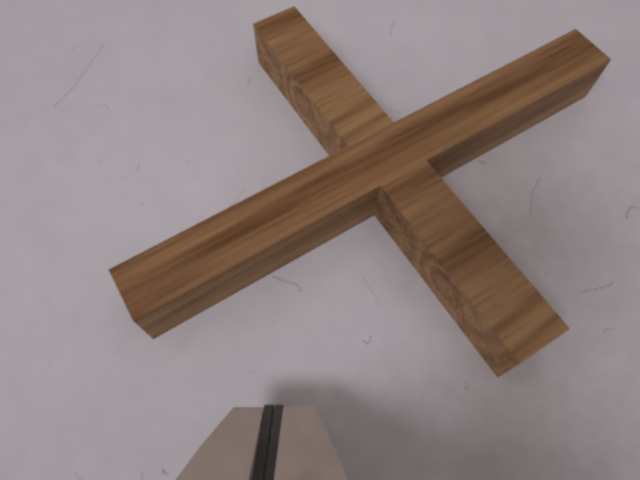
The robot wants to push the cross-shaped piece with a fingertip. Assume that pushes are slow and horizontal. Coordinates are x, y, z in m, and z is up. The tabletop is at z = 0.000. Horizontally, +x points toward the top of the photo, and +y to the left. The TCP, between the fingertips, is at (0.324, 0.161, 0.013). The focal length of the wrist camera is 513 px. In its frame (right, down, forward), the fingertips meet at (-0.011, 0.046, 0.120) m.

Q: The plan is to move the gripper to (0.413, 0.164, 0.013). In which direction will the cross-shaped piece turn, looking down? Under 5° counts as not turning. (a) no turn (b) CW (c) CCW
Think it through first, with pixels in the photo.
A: The push goes from (274, 434) to (275, 129).
In the photo, it goes mostly up.
The center of mass is at (383, 169). Projected to the push's height, it's at (385, 162).
The push's line passes left of the center of mass.
Pushing up, left of the center of mass, turns it clockwise.
Answer: b
